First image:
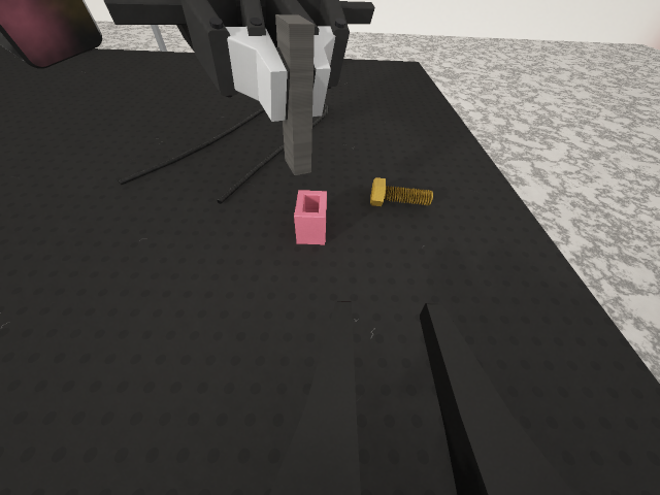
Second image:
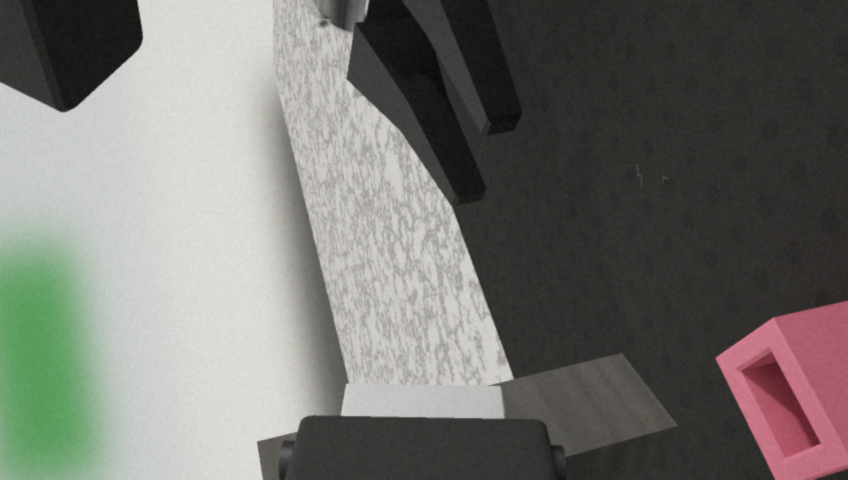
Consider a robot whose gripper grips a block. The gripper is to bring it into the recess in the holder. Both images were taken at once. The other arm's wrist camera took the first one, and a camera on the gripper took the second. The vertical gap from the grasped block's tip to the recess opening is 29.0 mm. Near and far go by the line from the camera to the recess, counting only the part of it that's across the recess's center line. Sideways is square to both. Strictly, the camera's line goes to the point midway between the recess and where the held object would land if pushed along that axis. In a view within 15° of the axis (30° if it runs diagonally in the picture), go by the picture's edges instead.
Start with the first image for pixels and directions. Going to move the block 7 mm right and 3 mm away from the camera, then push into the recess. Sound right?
Not yet. Tilt the block's back end 2.4° left, pivoting on its leading end. Turn it 25.6° clockwise, as seen from its back end. Then make that move, and guide it straight in.
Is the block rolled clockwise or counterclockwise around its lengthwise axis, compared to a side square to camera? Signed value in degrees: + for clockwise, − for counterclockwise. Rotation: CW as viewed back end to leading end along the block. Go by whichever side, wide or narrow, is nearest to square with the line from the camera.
-18.6
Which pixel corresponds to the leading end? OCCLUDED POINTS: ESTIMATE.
(297, 165)
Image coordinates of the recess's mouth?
(311, 202)
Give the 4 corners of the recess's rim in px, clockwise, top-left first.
(304, 194), (319, 194), (318, 211), (302, 211)
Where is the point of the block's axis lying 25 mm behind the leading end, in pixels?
(296, 119)
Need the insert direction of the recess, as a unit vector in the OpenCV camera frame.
[-0.03, 0.65, 0.76]
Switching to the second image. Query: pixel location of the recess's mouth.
(775, 405)
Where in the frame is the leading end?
(643, 407)
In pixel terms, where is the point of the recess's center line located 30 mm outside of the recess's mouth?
(631, 444)
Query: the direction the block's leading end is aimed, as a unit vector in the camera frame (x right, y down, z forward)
[0.95, -0.17, 0.25]
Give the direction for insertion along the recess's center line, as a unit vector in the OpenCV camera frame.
[0.95, -0.15, 0.29]
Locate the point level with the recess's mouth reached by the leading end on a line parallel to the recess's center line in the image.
(785, 371)
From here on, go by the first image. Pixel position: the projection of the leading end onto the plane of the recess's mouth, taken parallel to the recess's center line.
(300, 206)
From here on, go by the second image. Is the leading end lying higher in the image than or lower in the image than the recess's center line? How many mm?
5 mm higher
